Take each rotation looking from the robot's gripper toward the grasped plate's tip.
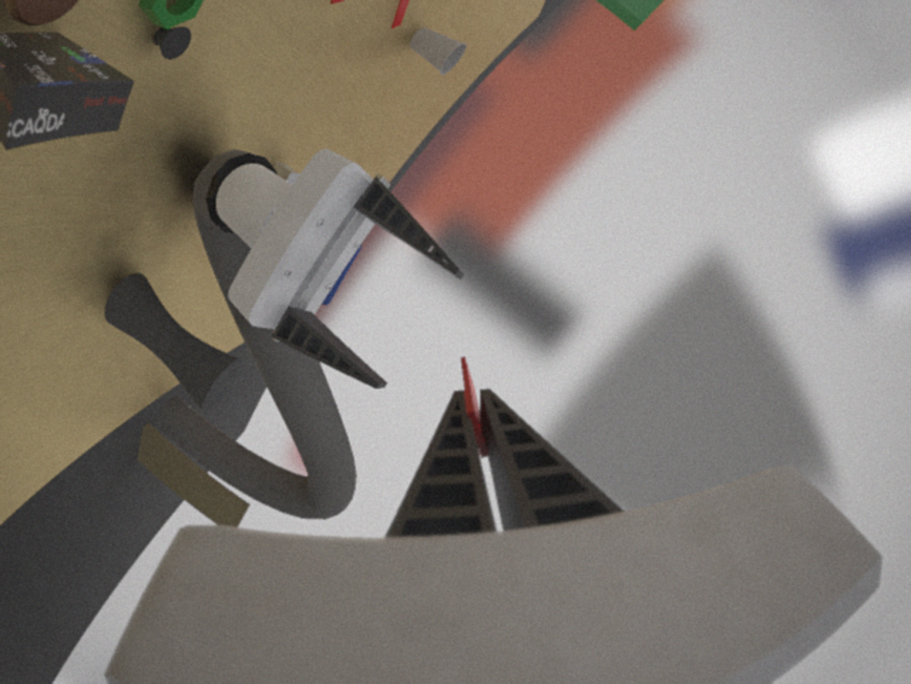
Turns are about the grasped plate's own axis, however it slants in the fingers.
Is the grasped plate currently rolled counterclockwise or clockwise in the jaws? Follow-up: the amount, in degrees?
counterclockwise, 14.9 deg

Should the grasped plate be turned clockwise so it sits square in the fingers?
yes
